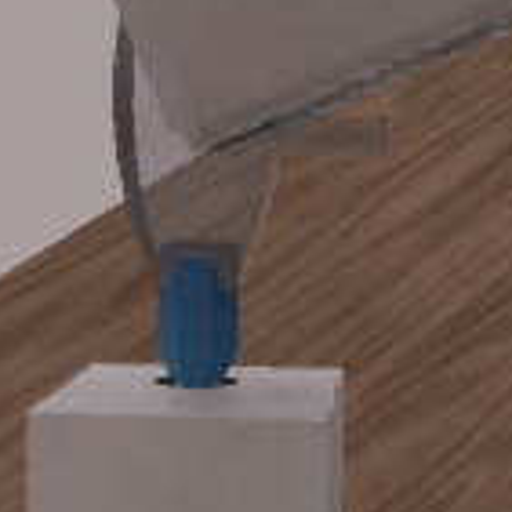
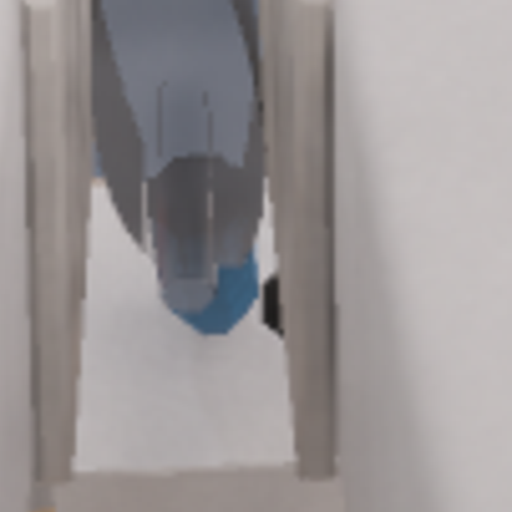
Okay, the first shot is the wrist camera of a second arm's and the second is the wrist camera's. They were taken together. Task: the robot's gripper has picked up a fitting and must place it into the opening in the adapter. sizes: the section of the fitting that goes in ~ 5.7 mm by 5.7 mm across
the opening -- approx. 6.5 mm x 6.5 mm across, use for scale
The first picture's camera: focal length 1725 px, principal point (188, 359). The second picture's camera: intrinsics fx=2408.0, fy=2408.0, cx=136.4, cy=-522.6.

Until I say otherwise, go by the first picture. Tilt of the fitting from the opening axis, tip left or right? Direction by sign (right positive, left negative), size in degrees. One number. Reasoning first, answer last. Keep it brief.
Tip at (198, 384)
10 mm back along its center line: (200, 249)
If it were straight, that would be at (198, 248)
The difference has a component of 1.4 px right
At about 13.72 px/mm, that's 1.4 / 13.72 = 0.1 mm
Its tail end leans asin(0.1 / 10) = 1° that way, so its tip points left
Answer: -1
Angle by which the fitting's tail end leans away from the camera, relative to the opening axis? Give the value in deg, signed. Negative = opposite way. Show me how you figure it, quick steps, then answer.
If it were straight, the fitting would be seen about 81° from end-on
It's seen about 79° from end-on
Its tail end leans 81 - 79 = 2° closer to the camera, so its tip points farther from the camera
Answer: -2
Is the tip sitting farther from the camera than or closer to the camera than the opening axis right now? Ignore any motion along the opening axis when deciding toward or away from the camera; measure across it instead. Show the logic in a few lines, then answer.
The first picture: tip at (198, 384), opening at (196, 381)
The second picture: tip at (214, 311), opening at (315, 301)
Let g be the gap along the axis, d the offset away from the first picture's camera, and s the offset to the right in the first picture
s ≈ 0.1 mm
In the first picture it looks -0.2 mm out along the axis: 0.99 g + 0.15 d = -0.2
In the second picture it looks -6.0 mm across the axis (right is positive): 0.99 d + 0.16 s = -6.0
Solving: g = 0.7 mm, d = -6.1 mm
Answer: Closer
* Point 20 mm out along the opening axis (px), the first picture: (197, 120)
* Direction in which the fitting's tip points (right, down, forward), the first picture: [-0.01, 0.98, 0.18]
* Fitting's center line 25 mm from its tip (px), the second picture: (170, 9)
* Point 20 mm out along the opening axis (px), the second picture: (306, 60)
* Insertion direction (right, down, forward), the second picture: [0.06, 0.85, 0.53]
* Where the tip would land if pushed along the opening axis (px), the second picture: (214, 318)
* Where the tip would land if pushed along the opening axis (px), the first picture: (198, 393)
